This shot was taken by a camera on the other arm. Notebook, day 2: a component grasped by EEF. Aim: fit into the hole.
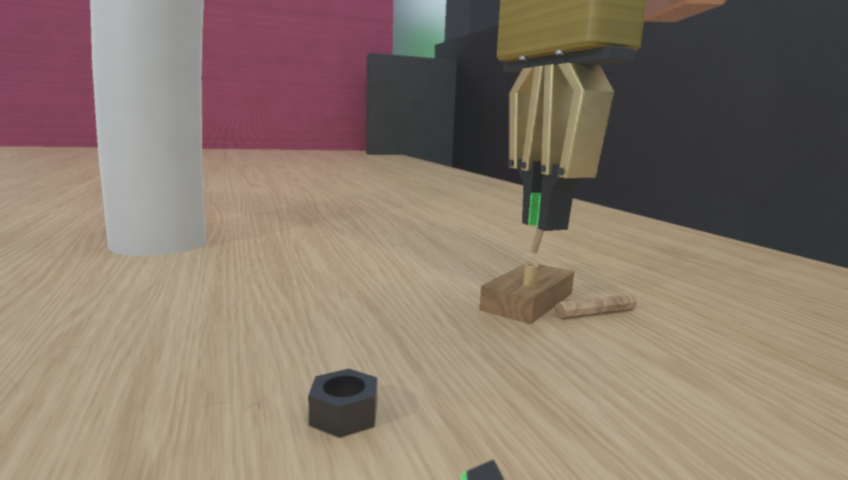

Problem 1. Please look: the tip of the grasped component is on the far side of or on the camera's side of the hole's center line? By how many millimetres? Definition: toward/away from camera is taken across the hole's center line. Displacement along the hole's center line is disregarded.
Can't tell exactly from this view: probably between 5 mm to the camera's side and 6 mm to the far side. A closer look or another angle would help.
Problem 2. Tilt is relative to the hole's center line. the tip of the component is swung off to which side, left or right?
left
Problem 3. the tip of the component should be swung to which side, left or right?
right
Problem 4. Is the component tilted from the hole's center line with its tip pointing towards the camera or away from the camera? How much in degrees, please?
Unclear from this view: somewhere between 16° towards and 16° away. A closer look or another angle would help.
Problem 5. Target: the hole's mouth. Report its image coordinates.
[531, 264]
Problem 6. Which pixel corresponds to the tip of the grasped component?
[533, 251]
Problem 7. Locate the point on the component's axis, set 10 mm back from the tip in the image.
[538, 237]
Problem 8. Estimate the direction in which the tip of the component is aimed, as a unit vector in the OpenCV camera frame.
[-0.22, 0.92, 0.33]
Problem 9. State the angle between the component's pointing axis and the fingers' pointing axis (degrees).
12
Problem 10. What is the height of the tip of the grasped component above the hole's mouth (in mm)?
9
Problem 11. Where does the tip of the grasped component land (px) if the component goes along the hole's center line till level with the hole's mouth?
[532, 265]
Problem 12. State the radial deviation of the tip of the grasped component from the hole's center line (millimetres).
1
